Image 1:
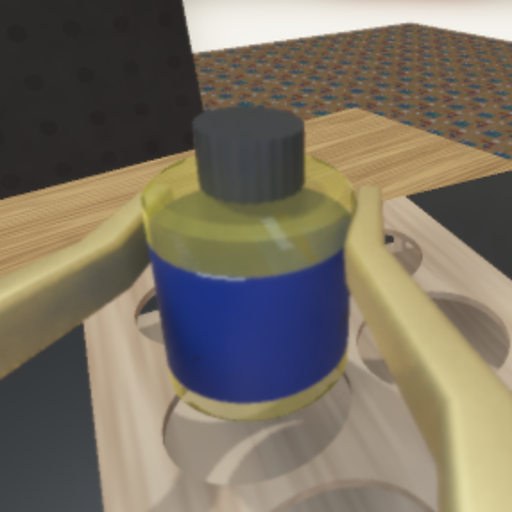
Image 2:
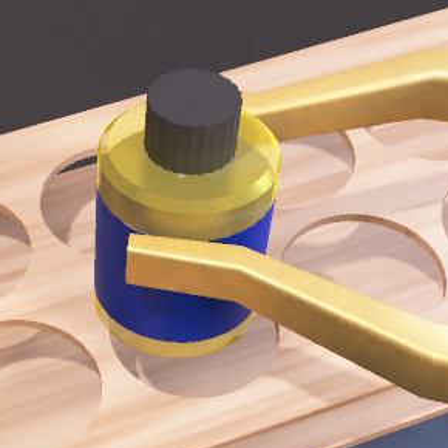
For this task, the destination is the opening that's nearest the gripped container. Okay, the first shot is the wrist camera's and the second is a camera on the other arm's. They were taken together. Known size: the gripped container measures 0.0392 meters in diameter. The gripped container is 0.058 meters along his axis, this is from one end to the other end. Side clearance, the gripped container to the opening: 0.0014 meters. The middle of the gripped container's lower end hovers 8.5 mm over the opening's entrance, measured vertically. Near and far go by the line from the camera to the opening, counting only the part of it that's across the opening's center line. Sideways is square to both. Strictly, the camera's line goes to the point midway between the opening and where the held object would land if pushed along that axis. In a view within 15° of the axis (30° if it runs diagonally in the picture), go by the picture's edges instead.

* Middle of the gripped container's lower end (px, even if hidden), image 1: (262, 361)
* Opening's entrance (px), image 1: (261, 404)
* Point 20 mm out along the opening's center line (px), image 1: (248, 338)
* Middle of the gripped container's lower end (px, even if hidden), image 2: (174, 303)
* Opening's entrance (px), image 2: (193, 329)
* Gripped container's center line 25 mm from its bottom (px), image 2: (182, 223)
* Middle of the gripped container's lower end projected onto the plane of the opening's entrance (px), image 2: (172, 326)
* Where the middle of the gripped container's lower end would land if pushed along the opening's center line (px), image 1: (267, 387)

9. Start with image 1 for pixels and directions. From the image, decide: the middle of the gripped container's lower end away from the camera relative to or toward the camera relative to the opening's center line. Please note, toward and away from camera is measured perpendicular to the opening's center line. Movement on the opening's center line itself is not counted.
Away

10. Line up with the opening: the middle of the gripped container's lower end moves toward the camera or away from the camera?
Toward

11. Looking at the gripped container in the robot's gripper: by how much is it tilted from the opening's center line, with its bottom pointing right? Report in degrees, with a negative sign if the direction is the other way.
-5

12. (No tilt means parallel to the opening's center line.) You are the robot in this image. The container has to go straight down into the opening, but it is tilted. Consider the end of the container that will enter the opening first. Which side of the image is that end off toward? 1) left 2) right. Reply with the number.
1
